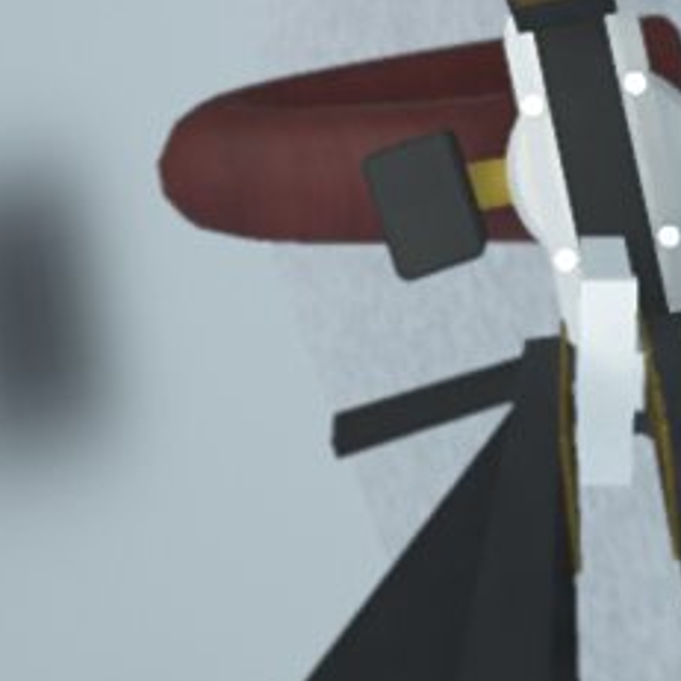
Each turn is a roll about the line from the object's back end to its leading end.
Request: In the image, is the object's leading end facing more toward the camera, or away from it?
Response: Away
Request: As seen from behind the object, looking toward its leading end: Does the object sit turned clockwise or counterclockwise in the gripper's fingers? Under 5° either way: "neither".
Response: Clockwise
